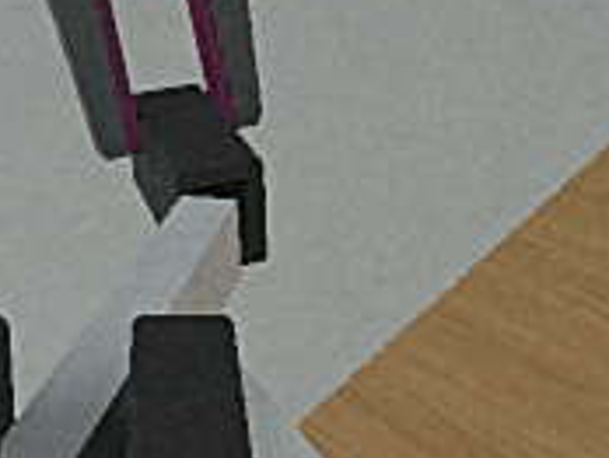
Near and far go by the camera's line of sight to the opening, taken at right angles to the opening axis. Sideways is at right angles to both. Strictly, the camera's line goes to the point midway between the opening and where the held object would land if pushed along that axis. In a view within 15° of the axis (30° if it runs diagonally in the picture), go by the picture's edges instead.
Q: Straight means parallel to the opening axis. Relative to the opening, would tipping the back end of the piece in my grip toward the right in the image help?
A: Yes
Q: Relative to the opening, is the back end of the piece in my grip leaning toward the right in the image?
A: No
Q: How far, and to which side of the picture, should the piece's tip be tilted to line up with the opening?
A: 29° to the left
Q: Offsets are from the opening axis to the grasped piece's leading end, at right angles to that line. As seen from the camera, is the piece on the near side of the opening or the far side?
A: near
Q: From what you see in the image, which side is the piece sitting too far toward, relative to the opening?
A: The left
